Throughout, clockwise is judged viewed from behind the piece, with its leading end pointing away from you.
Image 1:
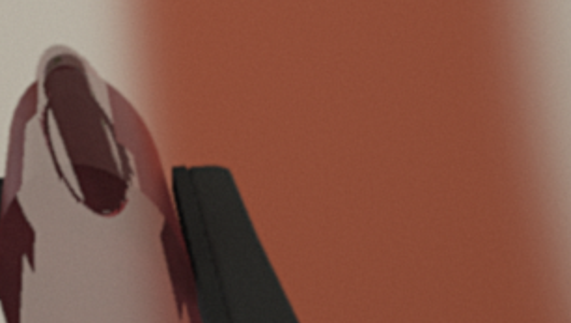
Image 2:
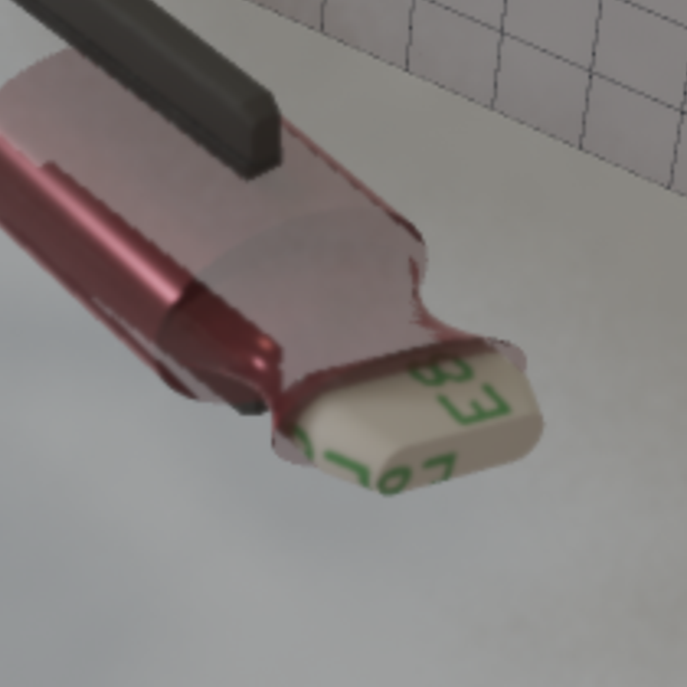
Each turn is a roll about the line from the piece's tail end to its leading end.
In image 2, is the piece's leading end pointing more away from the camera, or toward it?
toward
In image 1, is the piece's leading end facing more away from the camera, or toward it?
away
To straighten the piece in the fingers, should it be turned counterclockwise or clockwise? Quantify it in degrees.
clockwise, 16°
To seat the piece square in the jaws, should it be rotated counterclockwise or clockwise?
clockwise
